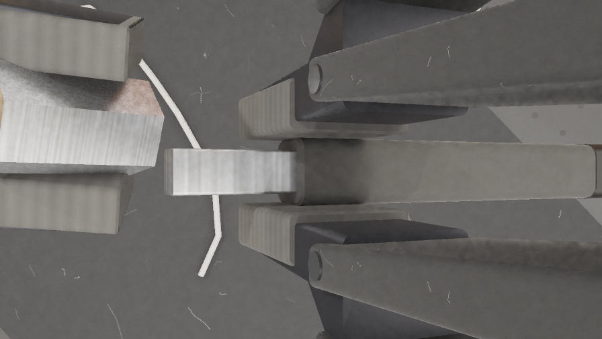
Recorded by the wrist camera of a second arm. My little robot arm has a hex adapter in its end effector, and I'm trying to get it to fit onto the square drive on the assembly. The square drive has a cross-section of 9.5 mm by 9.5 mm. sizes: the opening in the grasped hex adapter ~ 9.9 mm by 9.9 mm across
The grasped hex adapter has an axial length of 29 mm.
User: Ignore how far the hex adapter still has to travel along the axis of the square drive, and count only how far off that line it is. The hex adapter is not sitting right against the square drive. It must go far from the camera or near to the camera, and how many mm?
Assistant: Near to the camera, by 4.0 mm.
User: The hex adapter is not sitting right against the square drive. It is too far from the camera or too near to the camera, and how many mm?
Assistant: Too far from the camera, by 4.0 mm.
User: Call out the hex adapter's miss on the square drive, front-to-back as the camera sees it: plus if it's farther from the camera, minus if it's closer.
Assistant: +4.0 mm
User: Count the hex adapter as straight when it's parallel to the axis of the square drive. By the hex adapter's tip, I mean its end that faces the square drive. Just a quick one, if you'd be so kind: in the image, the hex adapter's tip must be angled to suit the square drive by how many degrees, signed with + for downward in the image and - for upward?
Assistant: -2°
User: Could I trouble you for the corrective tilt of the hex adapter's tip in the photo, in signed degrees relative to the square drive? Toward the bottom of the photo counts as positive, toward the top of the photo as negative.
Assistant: -2°
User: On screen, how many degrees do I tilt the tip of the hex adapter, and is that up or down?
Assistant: 2°, up
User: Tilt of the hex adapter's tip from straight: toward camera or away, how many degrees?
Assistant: Away, 20°
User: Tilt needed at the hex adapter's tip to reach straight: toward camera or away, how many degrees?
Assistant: Toward, 20°
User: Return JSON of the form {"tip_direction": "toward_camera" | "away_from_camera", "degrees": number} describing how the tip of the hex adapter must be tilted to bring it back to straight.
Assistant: {"tip_direction": "toward_camera", "degrees": 20}
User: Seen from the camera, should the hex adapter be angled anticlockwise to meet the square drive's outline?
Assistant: Yes
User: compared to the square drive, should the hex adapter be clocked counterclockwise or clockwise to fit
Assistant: counterclockwise
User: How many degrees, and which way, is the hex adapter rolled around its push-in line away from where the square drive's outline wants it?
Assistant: 19° clockwise.
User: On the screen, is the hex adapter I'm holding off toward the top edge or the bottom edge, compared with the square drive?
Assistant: top
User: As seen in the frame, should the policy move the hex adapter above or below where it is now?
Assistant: Below
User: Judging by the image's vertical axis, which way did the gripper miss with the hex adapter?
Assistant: Up
